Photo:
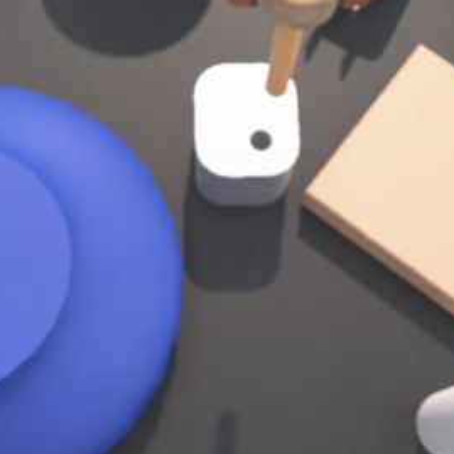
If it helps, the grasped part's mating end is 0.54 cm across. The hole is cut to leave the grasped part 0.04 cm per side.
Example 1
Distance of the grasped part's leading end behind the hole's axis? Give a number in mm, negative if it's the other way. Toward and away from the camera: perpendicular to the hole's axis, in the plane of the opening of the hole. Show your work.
Lower end at (276, 86), hole at (260, 140)
Gap along the axis ≈ 41.4 mm
Pushed straight in, it lands at (261, 153)
Its miss has a component of 12.7 px toward the viewer
Scale that way ≈ 3.38 px/mm
Offset = 12.7 / 3.38 = 3.8 mm
Final answer: -3.8
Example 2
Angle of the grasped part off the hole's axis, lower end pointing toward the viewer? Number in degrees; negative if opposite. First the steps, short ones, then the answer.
If it were straight, the grasped part would be seen about 26° from end-on
It's seen about 26° from end-on
Its back end leans 26 - 26 = 0°
Final answer: 0
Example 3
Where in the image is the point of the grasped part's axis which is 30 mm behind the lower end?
(292, 17)
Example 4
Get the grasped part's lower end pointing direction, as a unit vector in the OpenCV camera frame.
[-0.05, 0.30, 0.95]
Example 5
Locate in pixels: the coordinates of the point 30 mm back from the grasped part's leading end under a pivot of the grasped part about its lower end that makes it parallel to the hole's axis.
(291, 17)
